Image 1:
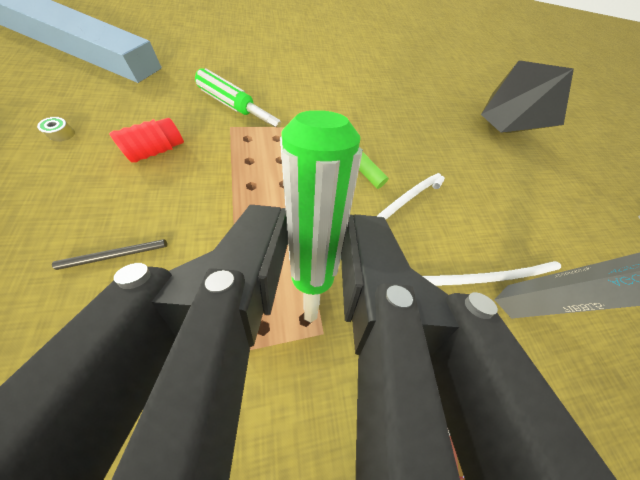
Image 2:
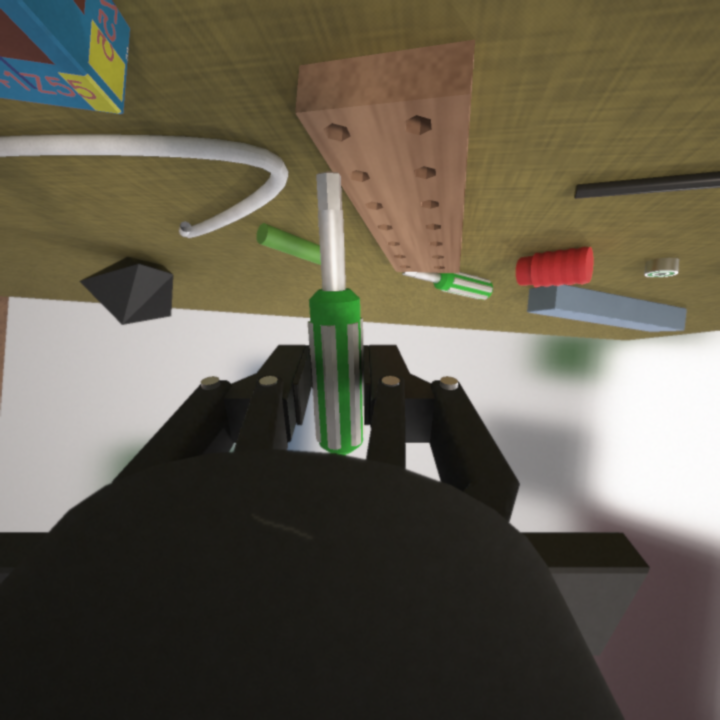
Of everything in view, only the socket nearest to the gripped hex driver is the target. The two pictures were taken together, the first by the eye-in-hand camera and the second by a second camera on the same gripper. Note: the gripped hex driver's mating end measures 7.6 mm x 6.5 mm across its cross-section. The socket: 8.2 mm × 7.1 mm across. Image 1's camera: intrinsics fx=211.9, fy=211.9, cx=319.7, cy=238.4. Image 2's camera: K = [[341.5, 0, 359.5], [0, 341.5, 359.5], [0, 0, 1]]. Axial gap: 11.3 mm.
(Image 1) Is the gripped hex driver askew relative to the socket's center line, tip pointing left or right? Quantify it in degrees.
right, 5°

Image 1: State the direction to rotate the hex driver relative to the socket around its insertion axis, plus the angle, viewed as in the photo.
counterclockwise, 10°

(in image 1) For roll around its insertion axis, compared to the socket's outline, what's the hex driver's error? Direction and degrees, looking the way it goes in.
Clockwise 10°

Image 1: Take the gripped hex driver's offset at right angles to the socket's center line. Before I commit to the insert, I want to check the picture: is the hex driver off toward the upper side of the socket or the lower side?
It's off toward the upper side in the picture.

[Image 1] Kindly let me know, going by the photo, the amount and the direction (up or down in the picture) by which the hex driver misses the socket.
Up, 1.0 mm

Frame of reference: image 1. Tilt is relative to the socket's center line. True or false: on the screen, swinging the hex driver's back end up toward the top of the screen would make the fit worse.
True

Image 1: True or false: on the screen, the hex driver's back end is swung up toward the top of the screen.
True

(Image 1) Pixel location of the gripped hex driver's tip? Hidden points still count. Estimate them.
(310, 315)

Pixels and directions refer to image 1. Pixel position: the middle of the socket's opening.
(305, 319)

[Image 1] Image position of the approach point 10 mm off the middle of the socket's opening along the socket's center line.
(307, 317)

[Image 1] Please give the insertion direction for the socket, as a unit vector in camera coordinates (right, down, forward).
[-0.15, 0.43, 0.89]

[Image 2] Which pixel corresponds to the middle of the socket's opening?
(337, 132)

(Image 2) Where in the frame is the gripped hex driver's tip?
(328, 173)

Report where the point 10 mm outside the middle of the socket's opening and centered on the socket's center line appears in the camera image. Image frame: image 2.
(333, 167)

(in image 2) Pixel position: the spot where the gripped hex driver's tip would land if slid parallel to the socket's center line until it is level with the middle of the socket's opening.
(332, 134)

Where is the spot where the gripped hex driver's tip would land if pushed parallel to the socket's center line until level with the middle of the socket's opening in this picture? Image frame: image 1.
(308, 317)

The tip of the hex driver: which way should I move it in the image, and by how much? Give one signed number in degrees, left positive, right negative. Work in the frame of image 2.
-9°

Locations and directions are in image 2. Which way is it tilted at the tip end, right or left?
left
